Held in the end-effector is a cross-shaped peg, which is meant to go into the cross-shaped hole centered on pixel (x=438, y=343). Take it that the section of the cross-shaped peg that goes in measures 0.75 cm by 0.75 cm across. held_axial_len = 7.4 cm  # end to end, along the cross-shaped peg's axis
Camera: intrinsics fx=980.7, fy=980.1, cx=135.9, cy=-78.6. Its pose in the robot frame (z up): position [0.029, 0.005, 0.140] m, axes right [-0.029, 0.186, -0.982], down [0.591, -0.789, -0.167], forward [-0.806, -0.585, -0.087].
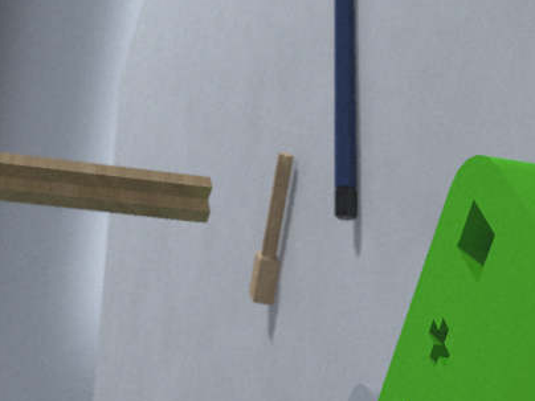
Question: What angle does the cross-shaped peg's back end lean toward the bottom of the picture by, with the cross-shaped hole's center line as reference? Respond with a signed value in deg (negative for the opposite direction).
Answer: 2
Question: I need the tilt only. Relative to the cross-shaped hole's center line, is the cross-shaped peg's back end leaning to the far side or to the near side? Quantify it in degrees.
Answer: near side, 5°
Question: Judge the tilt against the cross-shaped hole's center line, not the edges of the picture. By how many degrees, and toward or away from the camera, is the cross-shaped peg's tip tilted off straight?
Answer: 5 degrees, away from the camera.
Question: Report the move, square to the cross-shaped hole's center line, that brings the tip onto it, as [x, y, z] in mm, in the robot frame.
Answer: [11.9, -11.6, 0.0]
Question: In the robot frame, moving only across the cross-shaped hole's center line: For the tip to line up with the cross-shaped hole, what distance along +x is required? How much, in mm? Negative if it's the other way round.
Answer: 11.9
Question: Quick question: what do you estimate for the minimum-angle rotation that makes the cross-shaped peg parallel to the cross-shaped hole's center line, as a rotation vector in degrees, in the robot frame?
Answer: [3, -4, 0]
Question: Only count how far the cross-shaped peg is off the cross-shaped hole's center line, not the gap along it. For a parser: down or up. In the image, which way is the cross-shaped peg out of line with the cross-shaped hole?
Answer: up
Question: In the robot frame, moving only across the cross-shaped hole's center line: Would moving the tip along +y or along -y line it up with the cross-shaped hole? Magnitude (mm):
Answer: -y, 11.6 mm
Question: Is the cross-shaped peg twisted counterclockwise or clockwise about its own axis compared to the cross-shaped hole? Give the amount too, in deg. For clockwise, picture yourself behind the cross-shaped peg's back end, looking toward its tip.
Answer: clockwise, 9°
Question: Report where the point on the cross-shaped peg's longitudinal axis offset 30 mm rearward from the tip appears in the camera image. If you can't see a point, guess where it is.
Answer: (15, 178)
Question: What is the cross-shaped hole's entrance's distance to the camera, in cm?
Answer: 17.5 cm
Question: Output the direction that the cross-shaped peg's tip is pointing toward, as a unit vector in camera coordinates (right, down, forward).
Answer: [0.97, 0.16, 0.17]
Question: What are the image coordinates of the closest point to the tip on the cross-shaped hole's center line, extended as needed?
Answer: (190, 309)
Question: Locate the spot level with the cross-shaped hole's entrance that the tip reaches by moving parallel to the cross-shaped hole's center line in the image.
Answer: (449, 235)
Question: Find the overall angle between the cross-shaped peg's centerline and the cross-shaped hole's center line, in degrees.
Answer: 5°
